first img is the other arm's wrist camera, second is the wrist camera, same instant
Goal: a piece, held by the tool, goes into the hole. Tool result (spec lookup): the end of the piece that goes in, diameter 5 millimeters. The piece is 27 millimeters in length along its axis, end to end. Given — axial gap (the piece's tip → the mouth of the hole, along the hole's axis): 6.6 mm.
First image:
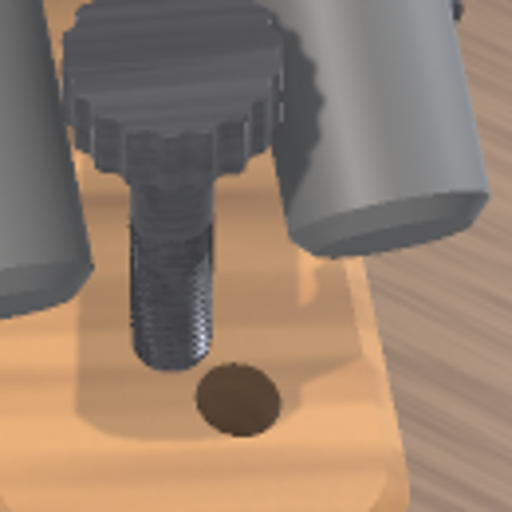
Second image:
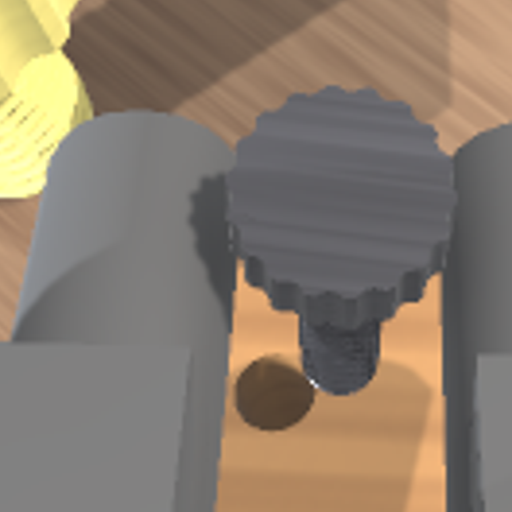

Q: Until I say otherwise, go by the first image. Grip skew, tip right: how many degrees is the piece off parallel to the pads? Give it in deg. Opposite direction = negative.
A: 0.0
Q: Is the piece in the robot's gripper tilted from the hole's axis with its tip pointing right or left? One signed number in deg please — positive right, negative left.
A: 9.5
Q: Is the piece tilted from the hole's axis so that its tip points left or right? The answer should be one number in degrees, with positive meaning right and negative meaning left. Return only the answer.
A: 9.5
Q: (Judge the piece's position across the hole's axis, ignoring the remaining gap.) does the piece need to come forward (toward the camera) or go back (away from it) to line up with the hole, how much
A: back, 1.7 mm
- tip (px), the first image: (171, 341)
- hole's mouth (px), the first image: (238, 400)
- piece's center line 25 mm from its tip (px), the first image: (172, 70)
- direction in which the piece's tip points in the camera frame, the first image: [0.07, 0.57, 0.82]
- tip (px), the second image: (339, 358)
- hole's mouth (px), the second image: (274, 392)
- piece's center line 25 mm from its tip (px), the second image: (340, 200)
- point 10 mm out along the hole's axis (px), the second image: (248, 327)
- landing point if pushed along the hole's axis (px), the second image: (353, 400)
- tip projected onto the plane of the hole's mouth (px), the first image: (154, 398)
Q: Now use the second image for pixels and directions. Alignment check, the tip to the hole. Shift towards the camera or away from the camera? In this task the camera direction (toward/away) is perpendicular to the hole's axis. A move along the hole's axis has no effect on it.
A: away
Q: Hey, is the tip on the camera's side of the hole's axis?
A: yes
